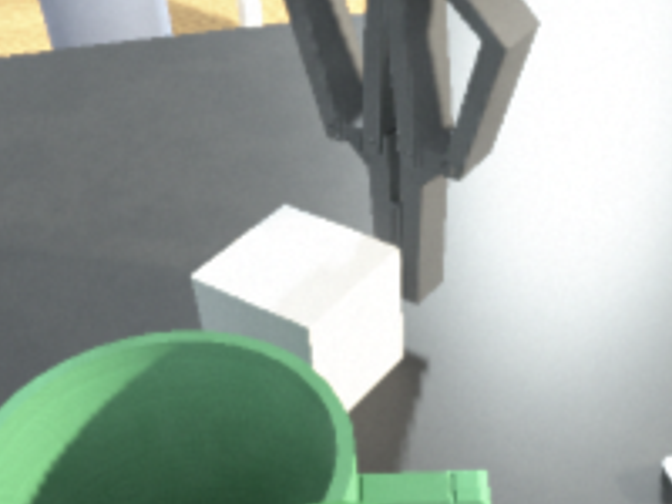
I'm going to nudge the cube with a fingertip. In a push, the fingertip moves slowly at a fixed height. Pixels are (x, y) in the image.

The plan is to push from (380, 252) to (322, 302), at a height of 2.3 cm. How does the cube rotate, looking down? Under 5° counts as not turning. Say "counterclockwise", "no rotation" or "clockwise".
no rotation
